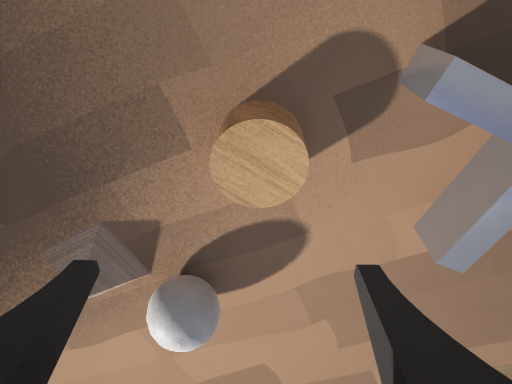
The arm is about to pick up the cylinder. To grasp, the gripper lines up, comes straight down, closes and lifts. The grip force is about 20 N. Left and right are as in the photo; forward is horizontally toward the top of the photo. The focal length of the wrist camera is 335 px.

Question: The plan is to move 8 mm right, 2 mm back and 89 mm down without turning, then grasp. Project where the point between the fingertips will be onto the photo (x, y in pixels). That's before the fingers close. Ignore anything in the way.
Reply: (255, 151)

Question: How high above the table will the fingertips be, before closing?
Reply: 15 mm

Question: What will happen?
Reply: It's held firmly, and lifts cleanly.
